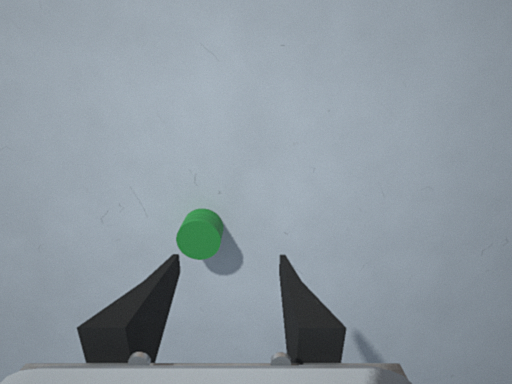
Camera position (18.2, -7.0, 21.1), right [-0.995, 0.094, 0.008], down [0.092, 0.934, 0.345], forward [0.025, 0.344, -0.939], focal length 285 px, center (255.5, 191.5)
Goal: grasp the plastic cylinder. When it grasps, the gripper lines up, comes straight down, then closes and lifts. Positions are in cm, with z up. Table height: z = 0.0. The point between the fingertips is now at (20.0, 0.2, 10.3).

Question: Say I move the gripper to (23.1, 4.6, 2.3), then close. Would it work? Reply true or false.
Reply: false

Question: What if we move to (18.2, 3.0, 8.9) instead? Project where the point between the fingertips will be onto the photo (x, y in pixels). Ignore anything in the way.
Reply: (272, 291)

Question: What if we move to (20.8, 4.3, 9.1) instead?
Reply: (225, 317)
